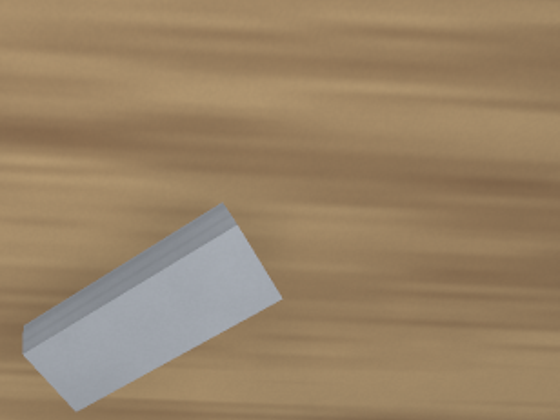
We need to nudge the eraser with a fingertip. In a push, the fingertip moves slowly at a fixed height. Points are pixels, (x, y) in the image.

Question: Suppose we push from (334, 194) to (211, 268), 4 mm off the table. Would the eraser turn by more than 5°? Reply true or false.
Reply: false
